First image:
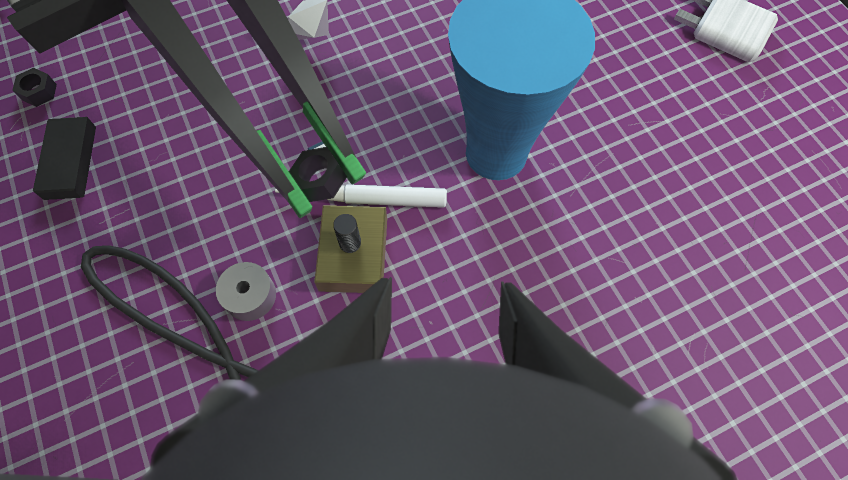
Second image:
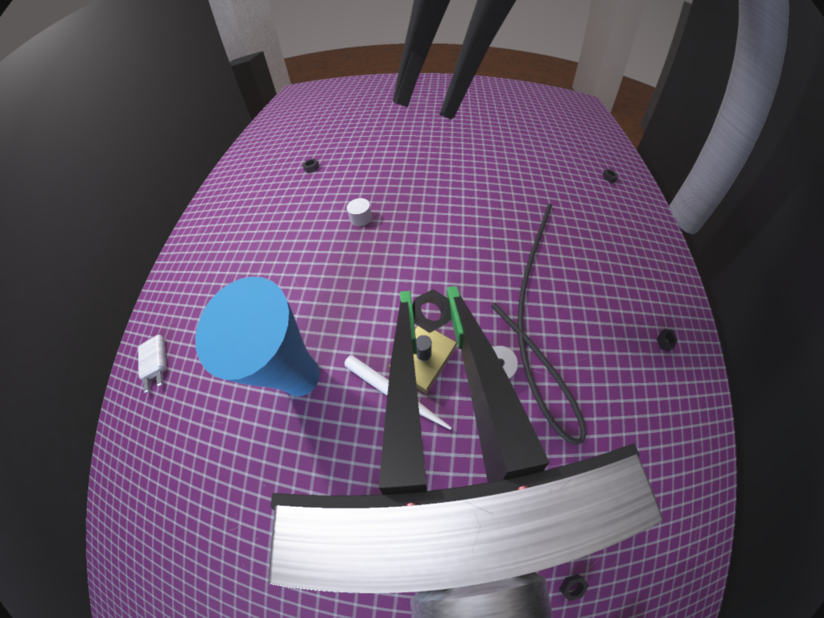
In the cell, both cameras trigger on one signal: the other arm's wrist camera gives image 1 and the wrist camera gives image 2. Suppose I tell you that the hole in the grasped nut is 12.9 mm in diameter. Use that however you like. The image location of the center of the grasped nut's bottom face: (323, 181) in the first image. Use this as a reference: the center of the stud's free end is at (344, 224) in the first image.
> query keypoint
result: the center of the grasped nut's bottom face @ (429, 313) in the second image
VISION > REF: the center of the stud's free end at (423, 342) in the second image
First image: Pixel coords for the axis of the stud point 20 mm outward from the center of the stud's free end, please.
(339, 205)

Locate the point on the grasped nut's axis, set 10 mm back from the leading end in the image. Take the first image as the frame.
(313, 168)

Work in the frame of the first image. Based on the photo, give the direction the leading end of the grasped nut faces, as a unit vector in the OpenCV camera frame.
[0.26, 0.45, 0.85]

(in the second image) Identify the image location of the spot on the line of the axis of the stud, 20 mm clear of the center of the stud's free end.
(423, 330)

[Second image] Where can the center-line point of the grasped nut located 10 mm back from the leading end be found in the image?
(433, 308)

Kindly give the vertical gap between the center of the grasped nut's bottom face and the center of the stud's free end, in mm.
45.2 mm

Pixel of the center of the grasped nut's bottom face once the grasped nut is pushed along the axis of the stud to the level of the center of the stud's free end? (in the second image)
(429, 343)

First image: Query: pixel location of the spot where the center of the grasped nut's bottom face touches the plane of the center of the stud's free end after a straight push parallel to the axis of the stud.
(336, 226)

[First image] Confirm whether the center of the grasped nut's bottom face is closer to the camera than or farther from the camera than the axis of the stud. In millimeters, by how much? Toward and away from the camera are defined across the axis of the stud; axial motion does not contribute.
0.0 mm

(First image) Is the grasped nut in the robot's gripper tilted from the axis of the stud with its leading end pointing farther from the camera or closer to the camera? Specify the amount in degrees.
Closer, 9°

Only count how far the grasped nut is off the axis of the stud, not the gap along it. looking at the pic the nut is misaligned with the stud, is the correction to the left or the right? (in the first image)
to the right

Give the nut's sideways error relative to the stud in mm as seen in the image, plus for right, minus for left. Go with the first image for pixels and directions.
-4.0 mm

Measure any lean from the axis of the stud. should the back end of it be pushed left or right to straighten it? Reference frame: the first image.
right

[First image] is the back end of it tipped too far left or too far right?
left
